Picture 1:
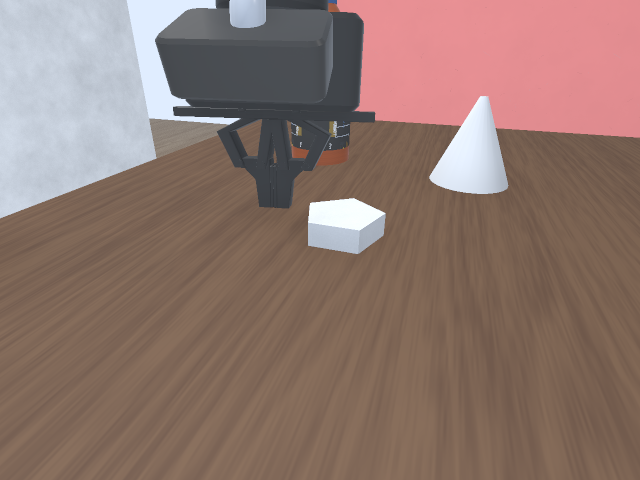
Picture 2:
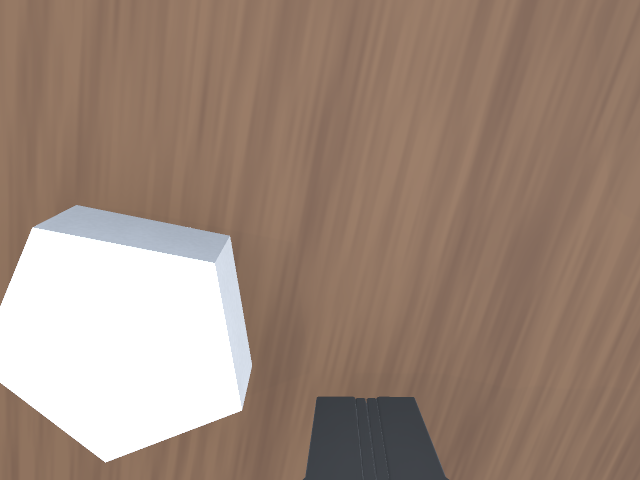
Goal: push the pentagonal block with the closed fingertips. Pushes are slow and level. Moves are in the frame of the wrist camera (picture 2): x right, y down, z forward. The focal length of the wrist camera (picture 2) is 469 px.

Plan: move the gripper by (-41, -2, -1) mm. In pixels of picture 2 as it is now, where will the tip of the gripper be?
(175, 409)

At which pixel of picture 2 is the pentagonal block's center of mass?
(130, 330)

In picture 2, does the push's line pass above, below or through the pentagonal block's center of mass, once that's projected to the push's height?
Below it

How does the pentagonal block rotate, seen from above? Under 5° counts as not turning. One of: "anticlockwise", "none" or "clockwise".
clockwise
